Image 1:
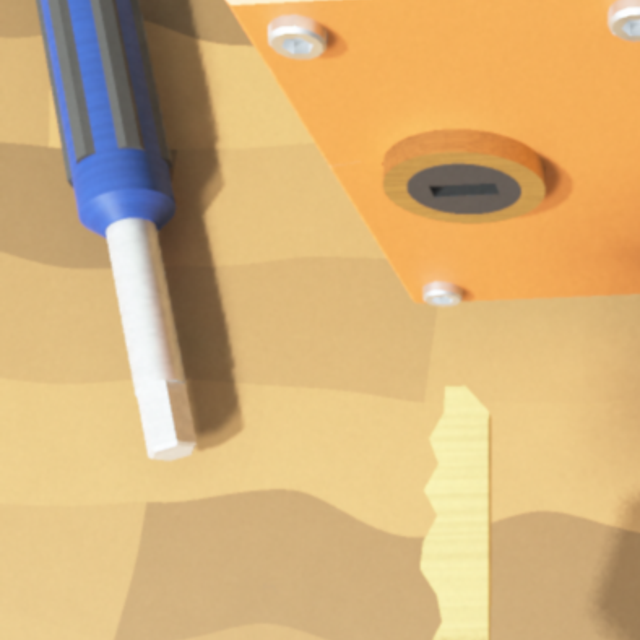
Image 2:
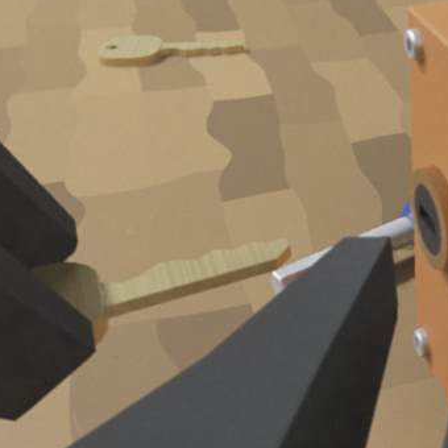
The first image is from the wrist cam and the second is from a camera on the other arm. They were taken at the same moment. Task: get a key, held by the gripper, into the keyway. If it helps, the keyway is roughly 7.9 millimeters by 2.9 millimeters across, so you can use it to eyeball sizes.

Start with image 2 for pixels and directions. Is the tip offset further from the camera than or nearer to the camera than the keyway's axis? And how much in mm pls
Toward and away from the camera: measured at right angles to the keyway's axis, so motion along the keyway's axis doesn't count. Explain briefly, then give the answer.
Image 2: tip at (289, 247), keyway at (427, 219)
Image 1: tip at (456, 389), keyway at (464, 189)
Let g be the gap along the axis, d the offset away from image 2's camera, and s the offset downward in image 2
s ≈ -1.1 mm
In image 2 it looks 23.8 mm out along the axis: 0.96 g + 0.29 d = 23.8
In image 1 it looks -0.3 mm across the axis (right is positive): -0.7 d + 0.72 s = -0.3
Solving: g = 25.0 mm, d = -0.7 mm
Answer: 0.7 mm nearer

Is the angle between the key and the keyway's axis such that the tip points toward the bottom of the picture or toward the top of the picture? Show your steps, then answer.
Tip at (289, 247)
30 mm back along its center line: (97, 300)
If it were straight, that would be at (96, 293)
The difference has a component of 6.7 px toward the bottom of the picture
At about 6.4 px/mm, that's 6.7 / 6.4 = 1.0 mm
Its back end leans asin(1.0 / 30) = 2° that way, so its tip points toward the top of the picture
Answer: up
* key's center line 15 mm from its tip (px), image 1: (455, 521)
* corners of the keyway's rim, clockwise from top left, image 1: (428, 185), (495, 182), (499, 193), (433, 196)
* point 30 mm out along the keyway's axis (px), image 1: (458, 434)
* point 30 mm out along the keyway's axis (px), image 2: (260, 260)
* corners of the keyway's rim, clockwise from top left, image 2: (419, 202), (435, 223), (435, 237), (420, 215)
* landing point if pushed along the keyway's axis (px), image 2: (427, 213)
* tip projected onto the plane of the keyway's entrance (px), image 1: (461, 185)
